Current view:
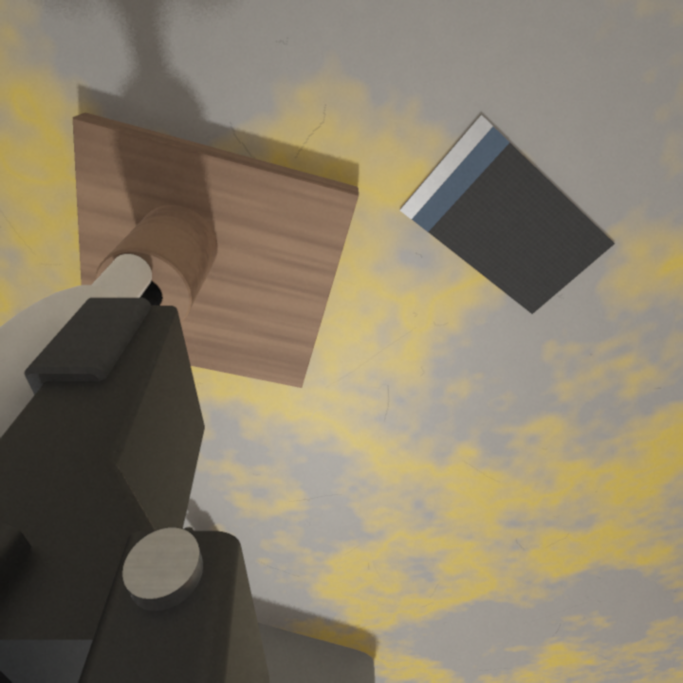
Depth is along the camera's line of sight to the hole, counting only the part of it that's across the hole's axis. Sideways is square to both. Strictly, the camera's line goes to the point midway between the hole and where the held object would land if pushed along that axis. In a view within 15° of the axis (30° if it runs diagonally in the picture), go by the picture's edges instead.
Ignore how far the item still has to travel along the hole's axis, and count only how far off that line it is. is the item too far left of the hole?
yes
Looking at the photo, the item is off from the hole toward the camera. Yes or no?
Yes
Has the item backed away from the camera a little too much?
No
